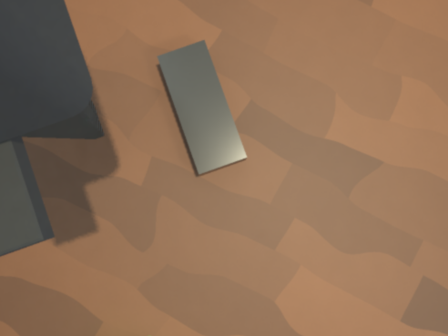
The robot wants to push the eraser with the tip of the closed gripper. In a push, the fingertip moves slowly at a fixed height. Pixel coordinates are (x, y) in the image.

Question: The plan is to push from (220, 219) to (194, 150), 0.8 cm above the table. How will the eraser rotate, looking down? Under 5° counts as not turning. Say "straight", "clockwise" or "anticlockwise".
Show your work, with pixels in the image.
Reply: In the image, it goes mostly up.
The center of mass is at (202, 109).
The push's line passes left of the center of mass.
Pushing up, left of the center of mass, turns it clockwise.
Answer: clockwise
